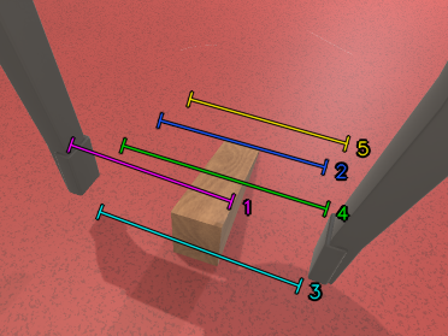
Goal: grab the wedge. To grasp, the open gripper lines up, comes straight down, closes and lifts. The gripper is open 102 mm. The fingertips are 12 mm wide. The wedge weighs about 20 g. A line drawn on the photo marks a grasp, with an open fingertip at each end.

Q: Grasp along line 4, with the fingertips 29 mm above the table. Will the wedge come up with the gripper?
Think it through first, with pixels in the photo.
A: Open fingertips: [123, 145] and [326, 208]
Way in: clear.
Between the pads: nothing. They close 5 mm short of it.
Answer: No.
